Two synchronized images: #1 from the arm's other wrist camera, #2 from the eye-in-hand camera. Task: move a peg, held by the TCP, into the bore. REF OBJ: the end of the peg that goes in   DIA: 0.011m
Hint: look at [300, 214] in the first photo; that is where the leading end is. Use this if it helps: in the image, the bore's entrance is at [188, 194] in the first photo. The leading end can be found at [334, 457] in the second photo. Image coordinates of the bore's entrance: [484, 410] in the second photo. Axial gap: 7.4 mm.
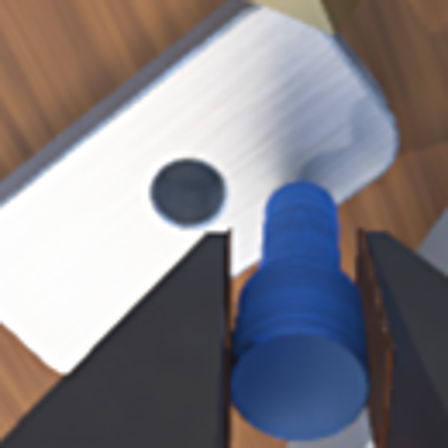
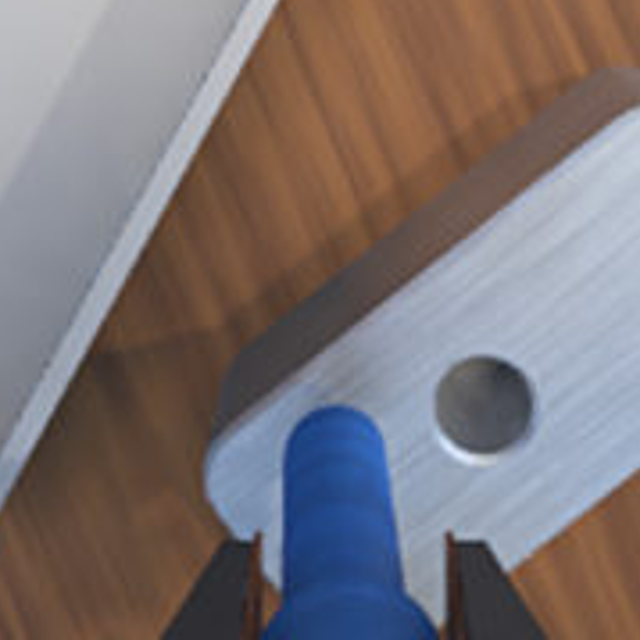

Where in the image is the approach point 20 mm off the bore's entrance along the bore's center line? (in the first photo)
[181, 255]
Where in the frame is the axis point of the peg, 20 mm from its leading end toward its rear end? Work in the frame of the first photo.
[299, 285]
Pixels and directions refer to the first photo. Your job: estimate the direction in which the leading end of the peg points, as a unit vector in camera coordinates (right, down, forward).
[0.06, -0.48, 0.87]
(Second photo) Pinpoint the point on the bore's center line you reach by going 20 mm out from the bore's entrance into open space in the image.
[512, 549]
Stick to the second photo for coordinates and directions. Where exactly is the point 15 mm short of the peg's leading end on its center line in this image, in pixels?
[341, 567]
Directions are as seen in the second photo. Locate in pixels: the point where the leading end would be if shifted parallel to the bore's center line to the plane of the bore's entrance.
[336, 411]
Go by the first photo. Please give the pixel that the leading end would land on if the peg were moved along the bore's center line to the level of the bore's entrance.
[297, 193]
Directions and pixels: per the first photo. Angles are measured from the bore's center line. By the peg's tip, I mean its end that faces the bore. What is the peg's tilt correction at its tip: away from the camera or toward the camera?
The tip needs 2° away from the camera.
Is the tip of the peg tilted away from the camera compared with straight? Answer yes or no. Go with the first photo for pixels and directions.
no
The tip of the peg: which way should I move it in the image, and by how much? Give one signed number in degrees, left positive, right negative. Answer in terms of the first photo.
4°
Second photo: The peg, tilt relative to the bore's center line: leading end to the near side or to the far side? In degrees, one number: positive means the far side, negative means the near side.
1
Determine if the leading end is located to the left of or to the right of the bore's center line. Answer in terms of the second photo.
Left
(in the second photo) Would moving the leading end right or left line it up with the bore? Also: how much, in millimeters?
16.9 mm right
